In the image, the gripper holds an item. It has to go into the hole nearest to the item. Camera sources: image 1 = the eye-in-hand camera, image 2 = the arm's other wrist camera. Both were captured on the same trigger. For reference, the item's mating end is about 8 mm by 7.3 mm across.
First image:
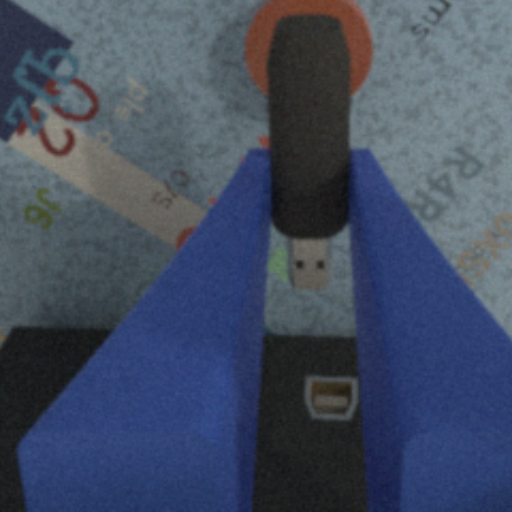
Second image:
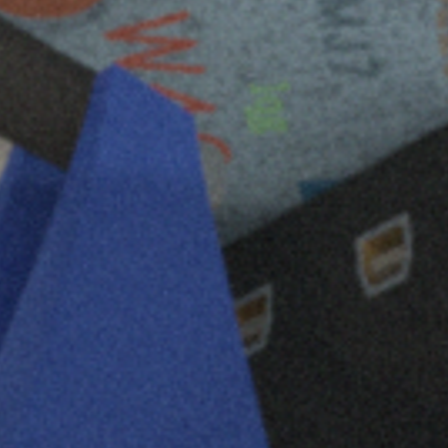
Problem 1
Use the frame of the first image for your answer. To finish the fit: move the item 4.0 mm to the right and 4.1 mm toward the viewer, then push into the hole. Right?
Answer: No. That move goes the wrong way. Tilt the item's tail end 3° away from the viewer, pivoting on its tip. Roll it 2° clockwise, as seen from its tail end. Move the item 4.0 mm to the right and 4.1 mm away from the viewer. Then slide it straight in.

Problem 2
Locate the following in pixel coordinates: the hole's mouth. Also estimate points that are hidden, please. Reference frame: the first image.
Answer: (331, 397)

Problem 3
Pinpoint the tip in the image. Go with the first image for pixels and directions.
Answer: (310, 275)

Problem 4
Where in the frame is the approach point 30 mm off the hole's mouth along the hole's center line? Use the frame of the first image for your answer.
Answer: (332, 269)

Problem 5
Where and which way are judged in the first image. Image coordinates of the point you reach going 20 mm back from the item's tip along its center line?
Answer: (309, 180)

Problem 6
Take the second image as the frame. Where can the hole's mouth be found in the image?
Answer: (384, 256)

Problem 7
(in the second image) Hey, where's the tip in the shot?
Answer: (206, 191)

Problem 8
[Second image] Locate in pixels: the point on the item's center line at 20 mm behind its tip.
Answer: (93, 128)

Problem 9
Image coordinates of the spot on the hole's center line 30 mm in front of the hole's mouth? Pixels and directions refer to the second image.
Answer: (237, 159)

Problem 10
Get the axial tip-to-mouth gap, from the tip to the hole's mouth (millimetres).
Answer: 31.7

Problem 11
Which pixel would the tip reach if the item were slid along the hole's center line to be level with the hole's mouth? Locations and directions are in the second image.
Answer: (366, 293)

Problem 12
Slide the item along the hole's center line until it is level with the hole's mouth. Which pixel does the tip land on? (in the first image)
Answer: (310, 415)
